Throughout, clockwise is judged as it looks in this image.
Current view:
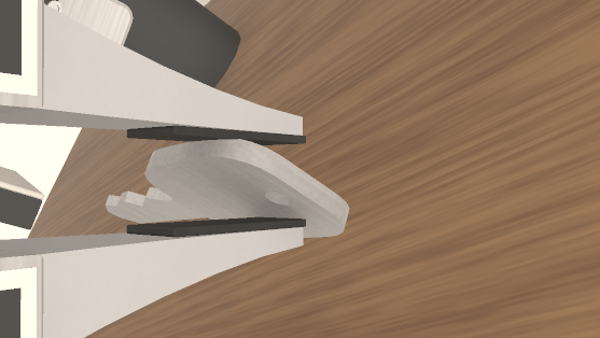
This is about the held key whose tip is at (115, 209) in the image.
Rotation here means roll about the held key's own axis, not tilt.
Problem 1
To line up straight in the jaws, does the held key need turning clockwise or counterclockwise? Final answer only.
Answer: Counterclockwise
